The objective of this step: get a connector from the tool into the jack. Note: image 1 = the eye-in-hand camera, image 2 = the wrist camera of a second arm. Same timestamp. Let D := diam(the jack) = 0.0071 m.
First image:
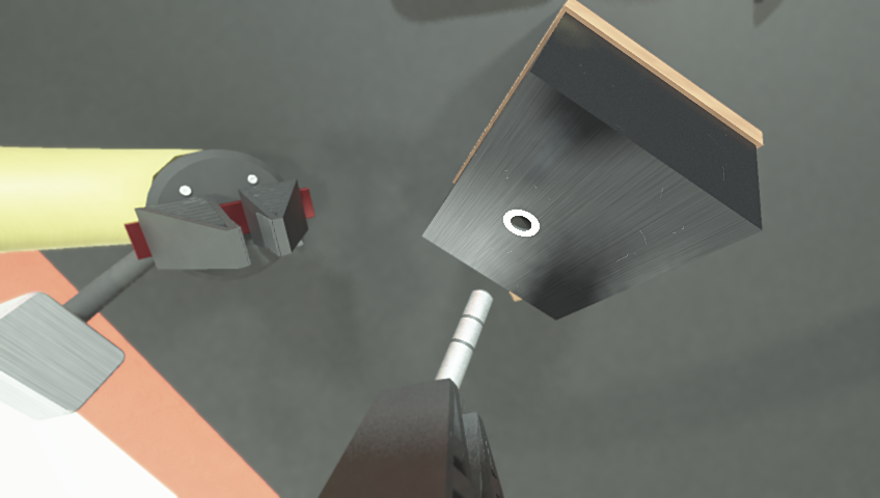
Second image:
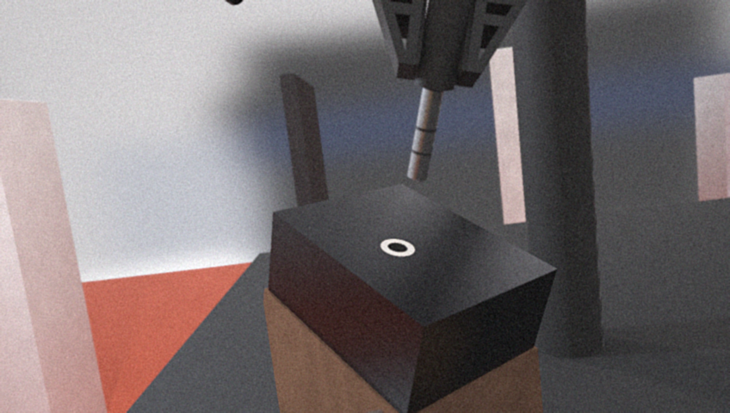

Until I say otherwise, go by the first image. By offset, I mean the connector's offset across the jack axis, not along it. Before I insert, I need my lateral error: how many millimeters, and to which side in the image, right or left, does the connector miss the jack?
1.9 mm, left
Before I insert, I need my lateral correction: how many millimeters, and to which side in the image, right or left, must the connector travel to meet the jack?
1.9 mm, right
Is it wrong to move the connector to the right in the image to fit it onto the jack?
No
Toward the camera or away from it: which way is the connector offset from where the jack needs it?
Away
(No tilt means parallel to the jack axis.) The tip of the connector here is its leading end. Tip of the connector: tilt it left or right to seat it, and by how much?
Right by 2°
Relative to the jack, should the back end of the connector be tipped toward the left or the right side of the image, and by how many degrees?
Toward the left side, 2 degrees
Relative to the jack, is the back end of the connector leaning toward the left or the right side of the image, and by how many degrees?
Toward the right side, 2 degrees
